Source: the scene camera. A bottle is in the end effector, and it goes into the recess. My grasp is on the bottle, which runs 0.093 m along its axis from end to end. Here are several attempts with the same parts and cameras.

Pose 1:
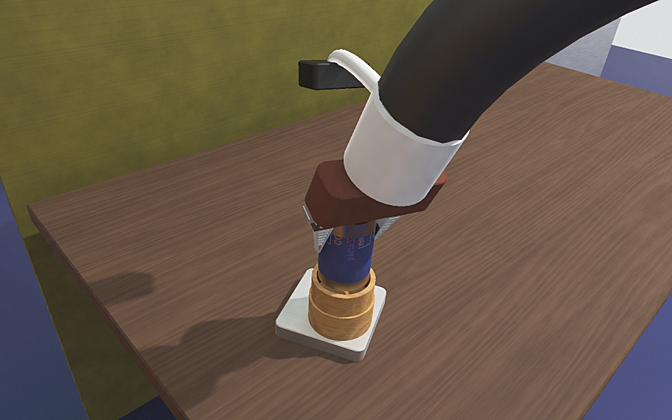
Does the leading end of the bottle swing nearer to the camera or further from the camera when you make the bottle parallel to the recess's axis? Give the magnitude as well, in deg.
Further, 0.3°
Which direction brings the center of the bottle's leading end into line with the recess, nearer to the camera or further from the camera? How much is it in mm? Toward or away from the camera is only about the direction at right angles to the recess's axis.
Nearer, 1 mm
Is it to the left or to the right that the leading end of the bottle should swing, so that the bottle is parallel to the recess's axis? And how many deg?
0.0°

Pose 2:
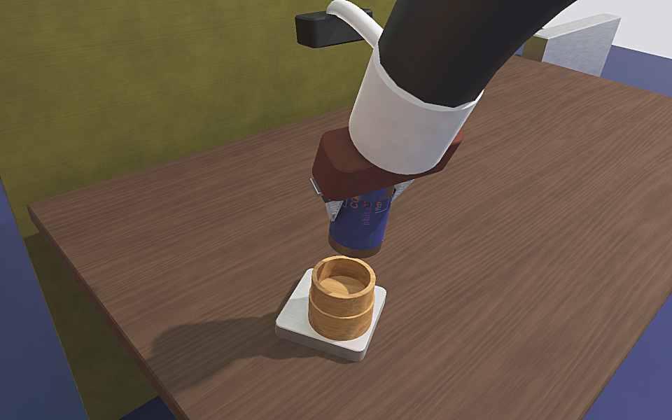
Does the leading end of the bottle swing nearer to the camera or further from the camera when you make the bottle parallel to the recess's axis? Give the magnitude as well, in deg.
Nearer, 0.6°
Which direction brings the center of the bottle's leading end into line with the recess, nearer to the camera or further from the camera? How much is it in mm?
Nearer, 3 mm
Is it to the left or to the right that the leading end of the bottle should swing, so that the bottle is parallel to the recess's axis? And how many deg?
Right, 3.6°

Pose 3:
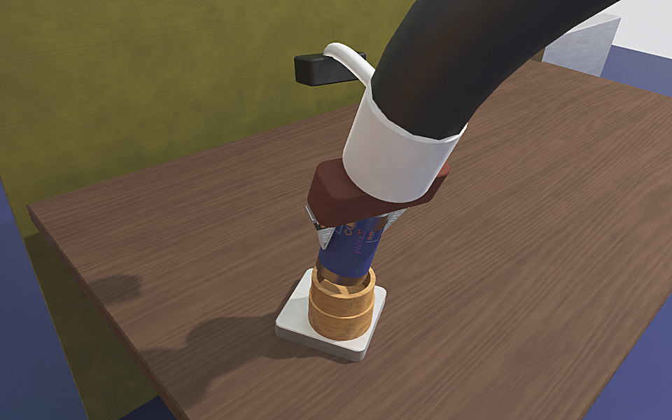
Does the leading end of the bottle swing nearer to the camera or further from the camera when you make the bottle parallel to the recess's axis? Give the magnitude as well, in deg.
Further, 6.3°
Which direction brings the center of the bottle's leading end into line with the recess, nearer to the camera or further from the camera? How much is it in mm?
Further, 1 mm
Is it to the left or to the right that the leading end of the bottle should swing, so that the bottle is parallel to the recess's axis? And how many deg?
Right, 11.2°

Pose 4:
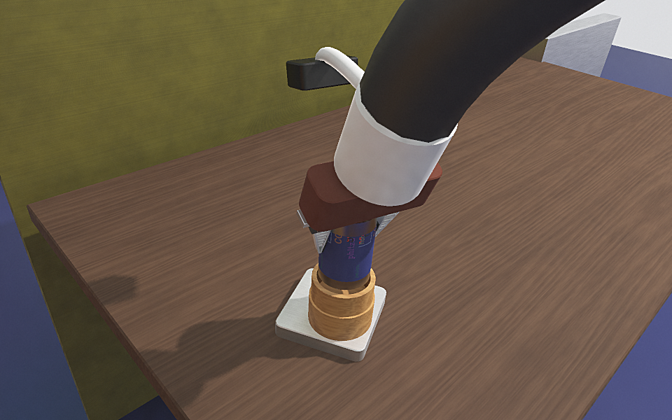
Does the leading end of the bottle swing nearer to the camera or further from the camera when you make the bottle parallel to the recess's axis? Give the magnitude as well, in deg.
0.0°
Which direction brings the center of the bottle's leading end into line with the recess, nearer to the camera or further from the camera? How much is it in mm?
0 mm
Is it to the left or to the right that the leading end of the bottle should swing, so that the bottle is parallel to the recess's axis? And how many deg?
0.0°

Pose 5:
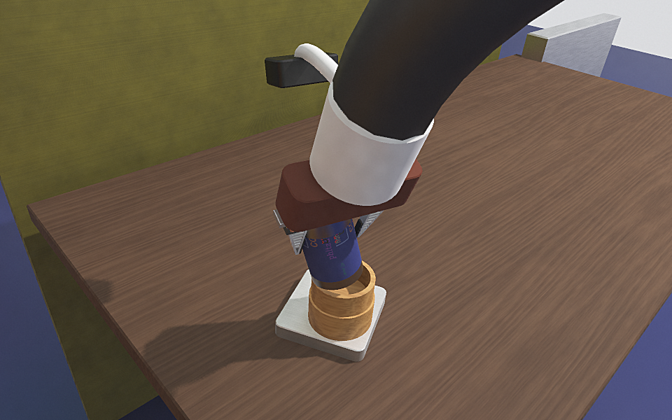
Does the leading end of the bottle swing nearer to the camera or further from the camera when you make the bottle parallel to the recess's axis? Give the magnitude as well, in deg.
Nearer, 3.3°
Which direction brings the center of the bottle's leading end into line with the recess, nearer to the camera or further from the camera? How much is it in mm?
Further, 5 mm
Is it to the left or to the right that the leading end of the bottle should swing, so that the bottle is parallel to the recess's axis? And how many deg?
Left, 14.6°

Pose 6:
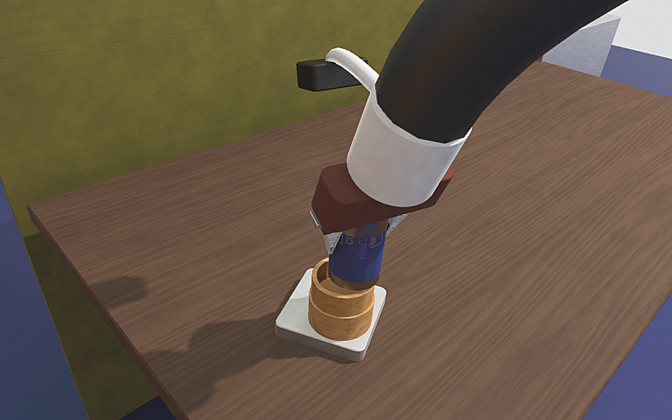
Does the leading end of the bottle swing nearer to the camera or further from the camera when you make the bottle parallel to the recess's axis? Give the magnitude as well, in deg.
0.0°
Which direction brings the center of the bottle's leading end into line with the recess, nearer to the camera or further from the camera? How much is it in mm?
Nearer, 1 mm
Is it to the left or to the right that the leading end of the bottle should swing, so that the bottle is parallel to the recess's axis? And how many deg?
0.0°
